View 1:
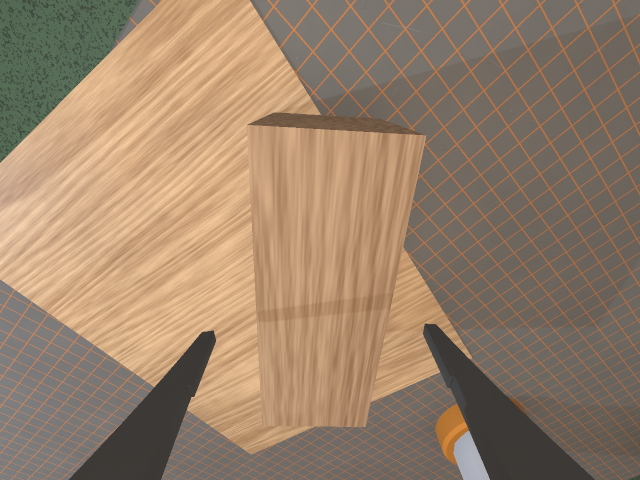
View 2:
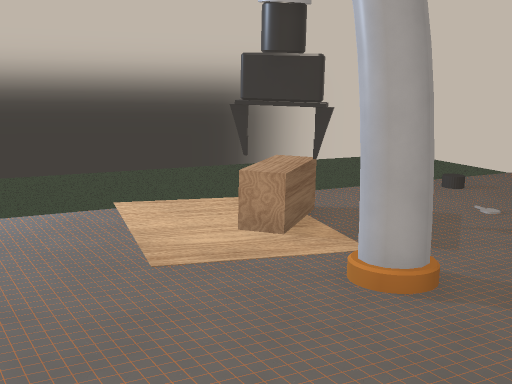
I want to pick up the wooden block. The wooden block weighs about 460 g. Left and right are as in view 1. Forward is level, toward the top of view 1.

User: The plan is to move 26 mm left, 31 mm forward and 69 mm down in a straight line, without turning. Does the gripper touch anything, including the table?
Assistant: Yes
